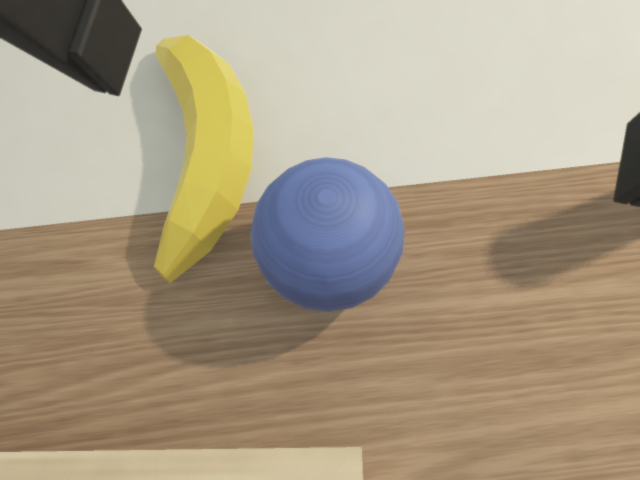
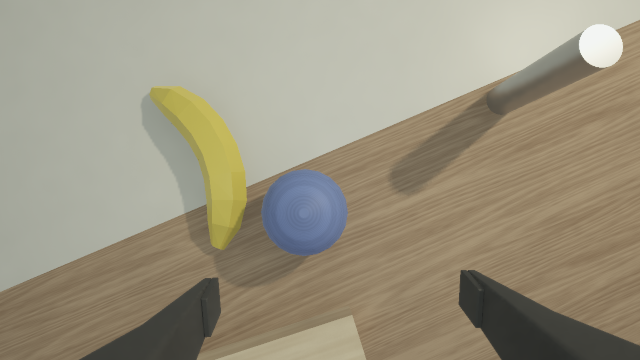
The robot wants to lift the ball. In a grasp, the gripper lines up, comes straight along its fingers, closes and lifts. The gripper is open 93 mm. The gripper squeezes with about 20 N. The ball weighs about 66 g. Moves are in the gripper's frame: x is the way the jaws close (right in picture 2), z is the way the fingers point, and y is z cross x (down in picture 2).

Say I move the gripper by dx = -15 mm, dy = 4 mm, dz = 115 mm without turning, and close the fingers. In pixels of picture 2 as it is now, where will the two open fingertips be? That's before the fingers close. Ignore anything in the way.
(236, 217) and (372, 213)

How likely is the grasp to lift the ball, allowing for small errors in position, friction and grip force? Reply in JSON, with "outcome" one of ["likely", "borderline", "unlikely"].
{"outcome": "likely"}
